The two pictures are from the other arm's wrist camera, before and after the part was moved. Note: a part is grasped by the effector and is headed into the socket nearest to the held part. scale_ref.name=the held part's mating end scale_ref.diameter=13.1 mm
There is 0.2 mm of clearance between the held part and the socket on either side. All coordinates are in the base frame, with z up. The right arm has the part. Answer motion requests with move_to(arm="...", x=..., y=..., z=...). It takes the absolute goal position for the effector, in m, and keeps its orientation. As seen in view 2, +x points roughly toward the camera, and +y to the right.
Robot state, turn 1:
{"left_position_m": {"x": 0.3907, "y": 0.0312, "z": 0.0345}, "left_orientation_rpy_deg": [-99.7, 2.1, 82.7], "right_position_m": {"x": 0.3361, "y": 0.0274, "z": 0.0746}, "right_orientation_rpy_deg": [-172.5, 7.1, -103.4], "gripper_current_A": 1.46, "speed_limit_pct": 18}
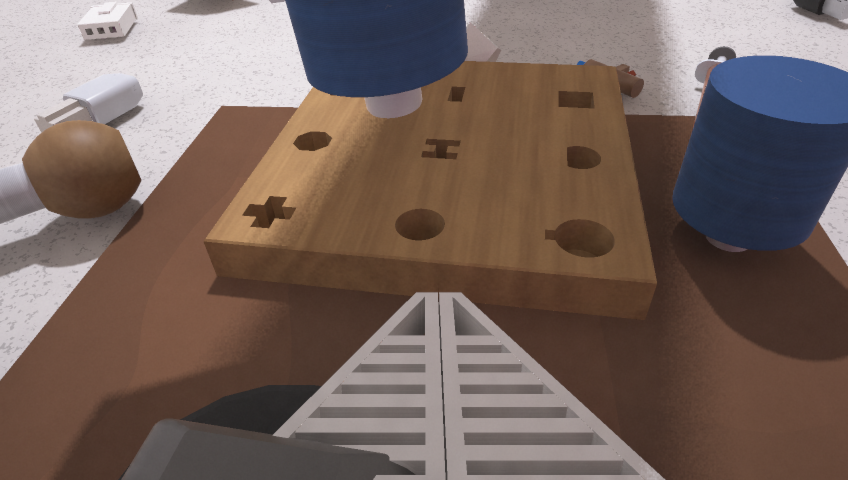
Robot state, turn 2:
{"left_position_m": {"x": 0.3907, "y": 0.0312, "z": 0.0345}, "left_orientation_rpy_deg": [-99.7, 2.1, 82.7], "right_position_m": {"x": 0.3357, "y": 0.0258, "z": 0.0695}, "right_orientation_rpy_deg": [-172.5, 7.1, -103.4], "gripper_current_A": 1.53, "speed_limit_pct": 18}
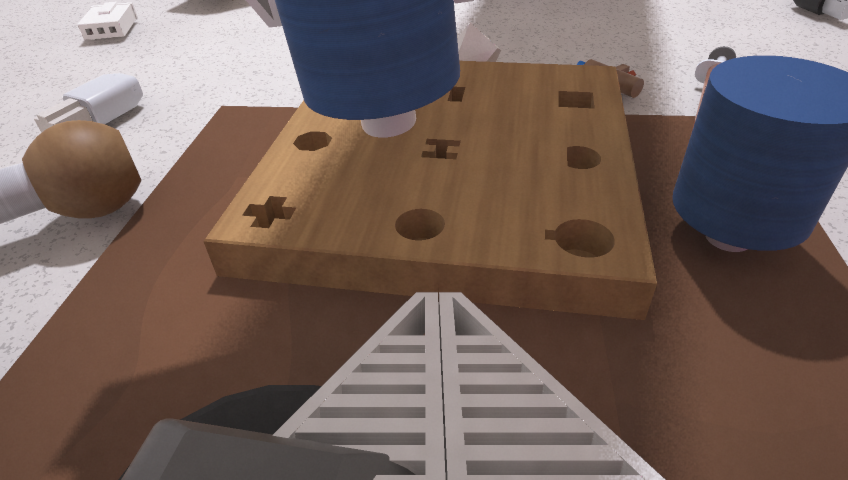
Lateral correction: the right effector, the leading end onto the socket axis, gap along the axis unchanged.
move_to(arm="right", x=0.3378, y=0.0316, z=0.0695)
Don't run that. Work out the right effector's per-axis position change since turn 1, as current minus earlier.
{"x": -0.0004, "y": -0.0016, "z": -0.0051}
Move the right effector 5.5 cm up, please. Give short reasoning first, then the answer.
Now at {"x": 0.3357, "y": 0.0258, "z": 0.0695}
Move by {"x": 0.0000, "y": 0.0000, "z": 0.0550}
x: 0.3357 + 0.0000 = 0.3357
y: 0.0258 + 0.0000 = 0.0258
z: 0.0695 + 0.0550 = 0.1245
Answer: move_to(arm="right", x=0.3357, y=0.0258, z=0.1245)
